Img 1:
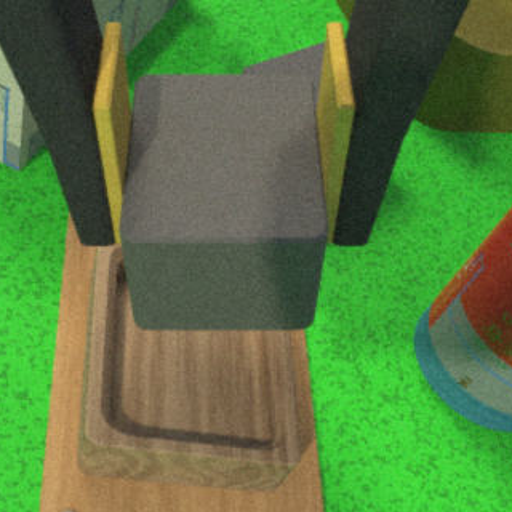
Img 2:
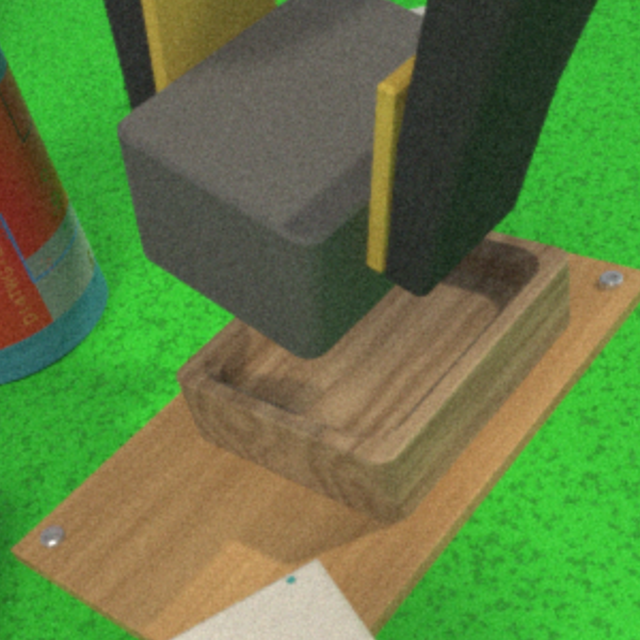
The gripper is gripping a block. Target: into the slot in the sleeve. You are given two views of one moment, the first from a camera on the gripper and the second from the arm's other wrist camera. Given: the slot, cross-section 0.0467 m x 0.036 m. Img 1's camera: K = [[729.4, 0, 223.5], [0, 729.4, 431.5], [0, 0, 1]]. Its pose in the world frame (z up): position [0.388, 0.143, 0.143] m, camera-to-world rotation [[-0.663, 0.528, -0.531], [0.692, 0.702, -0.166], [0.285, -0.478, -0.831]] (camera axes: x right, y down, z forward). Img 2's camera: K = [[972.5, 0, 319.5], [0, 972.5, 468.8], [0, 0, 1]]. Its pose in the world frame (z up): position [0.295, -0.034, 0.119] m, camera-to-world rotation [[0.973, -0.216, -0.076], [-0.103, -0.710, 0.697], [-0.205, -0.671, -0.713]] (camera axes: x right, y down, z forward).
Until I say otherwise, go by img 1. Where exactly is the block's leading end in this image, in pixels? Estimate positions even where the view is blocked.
(224, 245)
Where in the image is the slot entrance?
(196, 341)
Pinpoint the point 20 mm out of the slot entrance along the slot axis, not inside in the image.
(222, 282)
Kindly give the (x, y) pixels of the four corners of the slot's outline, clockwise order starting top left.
(118, 247), (267, 274), (281, 444), (109, 424)
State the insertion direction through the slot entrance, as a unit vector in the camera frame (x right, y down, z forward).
[-0.29, 0.48, 0.83]
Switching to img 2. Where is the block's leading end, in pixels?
(319, 221)
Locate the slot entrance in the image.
(371, 313)
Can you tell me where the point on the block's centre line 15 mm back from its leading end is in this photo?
(319, 139)
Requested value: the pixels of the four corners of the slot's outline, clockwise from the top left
(205, 367), (367, 216), (537, 259), (376, 436)
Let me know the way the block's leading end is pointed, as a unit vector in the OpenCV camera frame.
[0.00, 0.52, 0.85]
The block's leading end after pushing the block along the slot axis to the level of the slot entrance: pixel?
(347, 339)
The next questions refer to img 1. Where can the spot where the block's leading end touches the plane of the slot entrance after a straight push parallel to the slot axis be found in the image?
(194, 315)
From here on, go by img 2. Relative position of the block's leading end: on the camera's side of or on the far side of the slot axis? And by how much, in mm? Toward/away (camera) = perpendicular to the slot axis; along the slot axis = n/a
5.3 mm to the camera's side
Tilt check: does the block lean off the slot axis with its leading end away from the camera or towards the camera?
Away
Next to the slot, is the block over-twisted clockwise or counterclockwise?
clockwise
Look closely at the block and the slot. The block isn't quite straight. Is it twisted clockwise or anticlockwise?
clockwise
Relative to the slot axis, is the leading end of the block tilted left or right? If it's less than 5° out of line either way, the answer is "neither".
Left
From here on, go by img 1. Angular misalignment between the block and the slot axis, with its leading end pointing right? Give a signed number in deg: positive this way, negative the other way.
16.3
